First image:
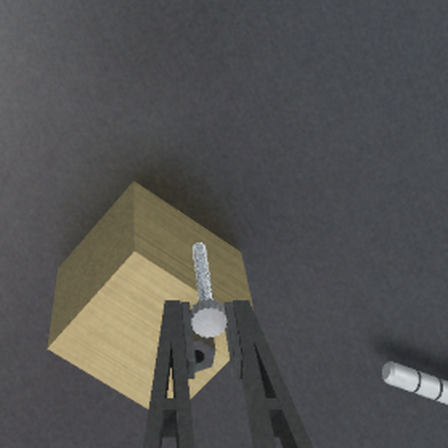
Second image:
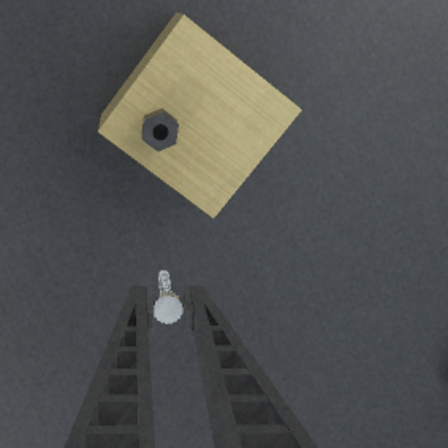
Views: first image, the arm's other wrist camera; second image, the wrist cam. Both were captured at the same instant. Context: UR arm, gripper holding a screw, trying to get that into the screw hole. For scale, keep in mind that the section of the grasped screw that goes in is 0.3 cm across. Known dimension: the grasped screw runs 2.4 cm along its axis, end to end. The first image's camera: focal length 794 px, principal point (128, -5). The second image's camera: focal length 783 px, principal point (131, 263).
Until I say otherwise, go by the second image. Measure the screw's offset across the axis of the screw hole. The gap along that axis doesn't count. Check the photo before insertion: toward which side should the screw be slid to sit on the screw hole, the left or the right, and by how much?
The left, 1.0 mm
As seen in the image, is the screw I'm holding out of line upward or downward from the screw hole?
downward
